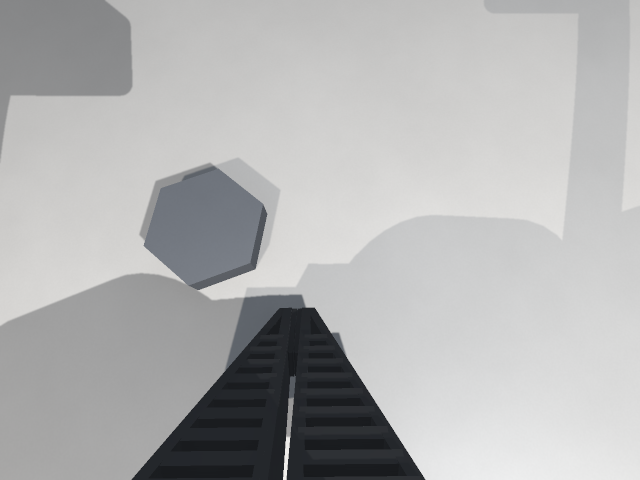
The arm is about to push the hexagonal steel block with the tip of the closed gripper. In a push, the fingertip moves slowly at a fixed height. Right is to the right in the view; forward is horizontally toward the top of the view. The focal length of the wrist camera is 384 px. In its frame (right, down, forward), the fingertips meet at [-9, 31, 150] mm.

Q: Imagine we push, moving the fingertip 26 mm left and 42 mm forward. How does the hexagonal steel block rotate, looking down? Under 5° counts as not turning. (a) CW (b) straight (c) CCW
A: c

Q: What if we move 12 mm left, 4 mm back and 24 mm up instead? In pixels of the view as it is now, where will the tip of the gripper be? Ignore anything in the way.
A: [256, 327]
